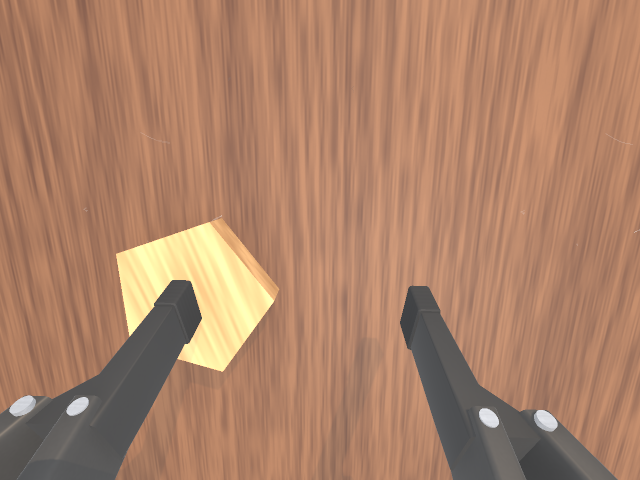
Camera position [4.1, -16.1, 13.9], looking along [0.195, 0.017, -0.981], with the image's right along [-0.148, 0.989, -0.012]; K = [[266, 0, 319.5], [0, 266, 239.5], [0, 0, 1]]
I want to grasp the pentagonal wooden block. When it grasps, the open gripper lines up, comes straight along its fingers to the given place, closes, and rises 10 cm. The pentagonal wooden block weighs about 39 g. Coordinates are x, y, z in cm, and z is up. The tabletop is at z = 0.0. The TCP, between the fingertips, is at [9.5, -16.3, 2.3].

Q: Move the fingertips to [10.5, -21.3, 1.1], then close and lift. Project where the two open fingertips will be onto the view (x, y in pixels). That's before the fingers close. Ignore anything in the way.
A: [110, 296] and [296, 300]

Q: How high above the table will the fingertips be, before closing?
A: 1.1 cm

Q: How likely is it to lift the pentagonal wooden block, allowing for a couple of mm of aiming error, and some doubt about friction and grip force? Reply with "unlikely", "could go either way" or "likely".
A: likely

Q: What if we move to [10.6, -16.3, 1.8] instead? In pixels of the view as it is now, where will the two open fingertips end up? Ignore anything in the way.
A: [201, 317] and [395, 321]

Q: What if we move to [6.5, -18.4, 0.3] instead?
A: [179, 225] and [364, 229]

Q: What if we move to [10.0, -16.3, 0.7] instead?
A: [211, 296] and [392, 301]
